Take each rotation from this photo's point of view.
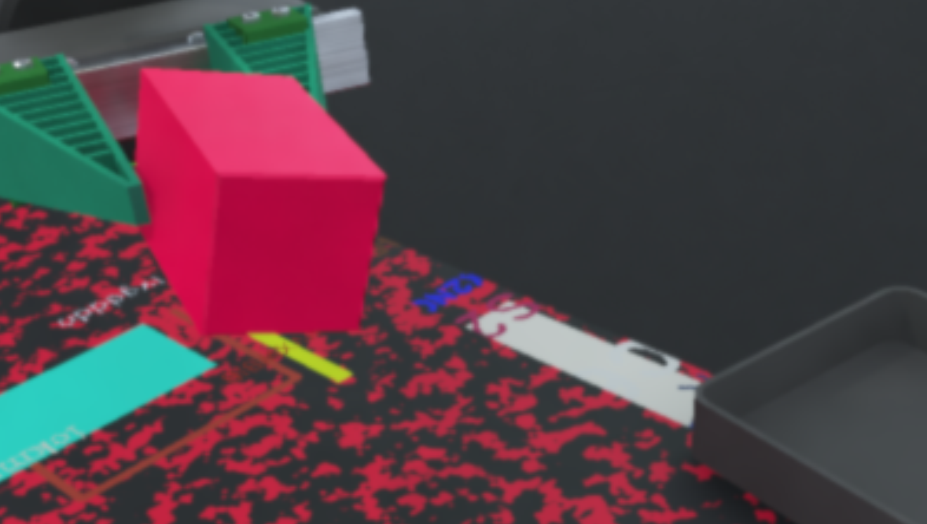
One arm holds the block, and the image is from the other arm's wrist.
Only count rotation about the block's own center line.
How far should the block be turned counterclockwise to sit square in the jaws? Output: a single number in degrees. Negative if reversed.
15
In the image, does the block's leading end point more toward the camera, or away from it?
Toward
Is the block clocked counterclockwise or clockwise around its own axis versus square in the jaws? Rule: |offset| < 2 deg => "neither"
Clockwise
